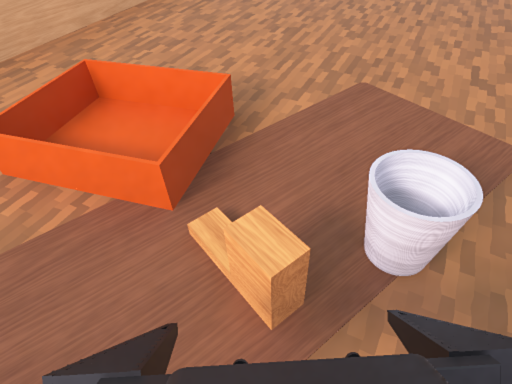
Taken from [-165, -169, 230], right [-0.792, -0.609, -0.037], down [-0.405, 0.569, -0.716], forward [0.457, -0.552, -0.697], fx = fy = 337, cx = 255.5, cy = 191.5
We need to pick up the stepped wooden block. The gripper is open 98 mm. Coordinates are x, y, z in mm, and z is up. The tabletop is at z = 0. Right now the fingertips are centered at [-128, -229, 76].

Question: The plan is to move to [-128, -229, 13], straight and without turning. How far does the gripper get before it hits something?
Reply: All the way

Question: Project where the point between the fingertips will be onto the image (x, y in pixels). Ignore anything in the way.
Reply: [280, 369]

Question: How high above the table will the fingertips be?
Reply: 13 mm
